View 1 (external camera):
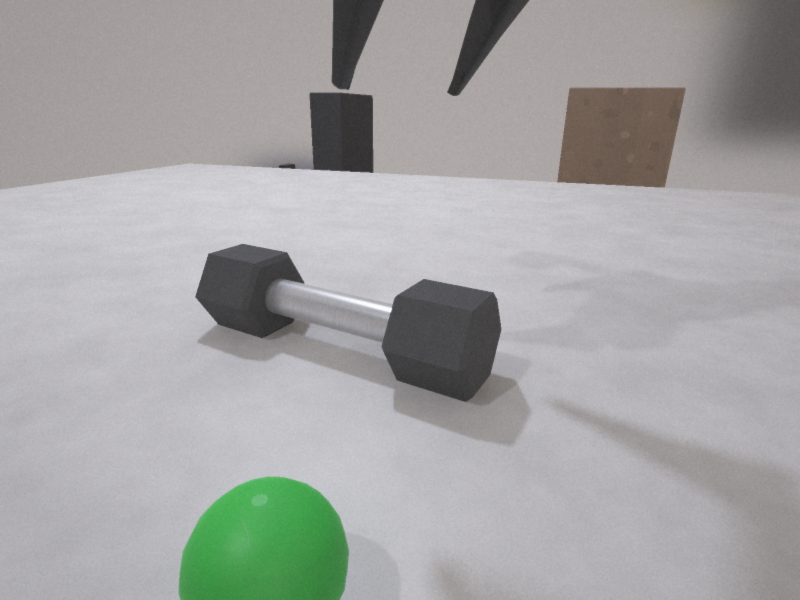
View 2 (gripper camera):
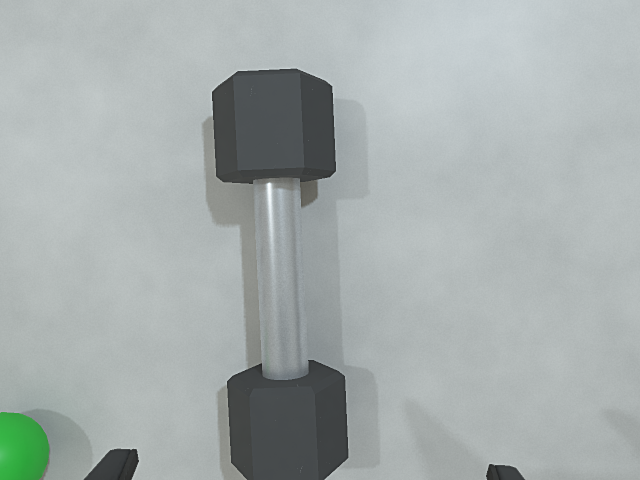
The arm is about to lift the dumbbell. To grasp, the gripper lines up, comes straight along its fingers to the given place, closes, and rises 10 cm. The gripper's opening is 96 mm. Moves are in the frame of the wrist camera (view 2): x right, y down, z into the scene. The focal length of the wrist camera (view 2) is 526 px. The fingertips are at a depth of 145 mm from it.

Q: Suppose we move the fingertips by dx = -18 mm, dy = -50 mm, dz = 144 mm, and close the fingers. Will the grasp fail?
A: No.

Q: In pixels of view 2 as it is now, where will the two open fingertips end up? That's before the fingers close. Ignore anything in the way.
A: [196, 255] and [371, 263]
